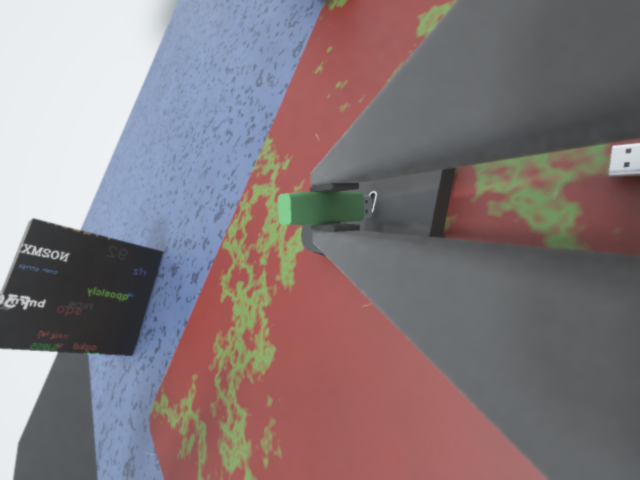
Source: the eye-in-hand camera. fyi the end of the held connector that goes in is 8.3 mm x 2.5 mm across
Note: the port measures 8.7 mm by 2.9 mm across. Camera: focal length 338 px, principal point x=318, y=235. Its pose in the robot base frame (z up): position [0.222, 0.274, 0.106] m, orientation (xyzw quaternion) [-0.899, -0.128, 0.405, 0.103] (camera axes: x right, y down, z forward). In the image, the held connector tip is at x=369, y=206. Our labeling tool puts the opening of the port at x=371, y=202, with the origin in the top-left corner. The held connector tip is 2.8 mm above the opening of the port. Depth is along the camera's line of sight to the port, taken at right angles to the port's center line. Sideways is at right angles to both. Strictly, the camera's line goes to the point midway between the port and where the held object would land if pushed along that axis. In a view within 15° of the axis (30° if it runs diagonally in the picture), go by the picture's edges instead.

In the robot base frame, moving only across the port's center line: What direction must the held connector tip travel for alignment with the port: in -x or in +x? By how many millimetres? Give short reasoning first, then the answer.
Move down in the image ≈ -1.4 mm, along [-0.31, -0.95, 0.00]
Move away from the camera ≈ 3.1 mm, along [-0.95, 0.31, 0.00]
x: -1.4 × -0.31 + 3.1 × -0.95 = -2.5 mm
Final answer: -x, 2.5 mm

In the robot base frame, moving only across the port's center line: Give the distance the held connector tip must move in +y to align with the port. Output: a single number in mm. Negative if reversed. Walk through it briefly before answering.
Move down in the image ≈ -1.4 mm, along [-0.31, -0.95, 0.00]
Move away from the camera ≈ 3.1 mm, along [-0.95, 0.31, 0.00]
y: -1.4 × -0.95 + 3.1 × 0.31 = 2.3 mm
Final answer: 2.3

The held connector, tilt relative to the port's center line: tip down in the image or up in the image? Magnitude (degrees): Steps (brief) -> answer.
Tip at x=369, y=206
30 mm back along its center line: x=308, y=208
If it were straight, that would be at x=313, y=174
The difference has a component of 31.7 px down in the image
At about 3.1 px/mm, that's 31.7 / 3.1 = 10.2 mm
Its back end leans asin(10.2 / 30) = 20° that way, so its tip points up in the image
Final answer: up, 20°

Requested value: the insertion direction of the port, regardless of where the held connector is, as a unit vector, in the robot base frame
[0.00, 0.00, -1.00]

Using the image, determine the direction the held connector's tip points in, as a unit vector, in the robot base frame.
[-0.02, 0.36, -0.93]

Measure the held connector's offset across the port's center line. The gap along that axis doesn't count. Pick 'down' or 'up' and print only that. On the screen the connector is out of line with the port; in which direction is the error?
down

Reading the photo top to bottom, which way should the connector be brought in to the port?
Toward the top

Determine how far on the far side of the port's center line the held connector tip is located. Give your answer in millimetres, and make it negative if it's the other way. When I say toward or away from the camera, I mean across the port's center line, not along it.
-3.1

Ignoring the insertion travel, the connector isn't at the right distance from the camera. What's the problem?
It's too close to the camera.

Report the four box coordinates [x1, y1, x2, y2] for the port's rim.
[366, 192, 375, 213]

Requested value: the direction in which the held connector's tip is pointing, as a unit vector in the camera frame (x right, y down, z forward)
[0.76, -0.08, 0.65]

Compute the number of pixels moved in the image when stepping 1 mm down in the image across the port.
2.6

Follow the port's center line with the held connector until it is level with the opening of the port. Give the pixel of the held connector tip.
x=374, y=208

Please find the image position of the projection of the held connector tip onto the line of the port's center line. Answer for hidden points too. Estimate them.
x=366, y=200
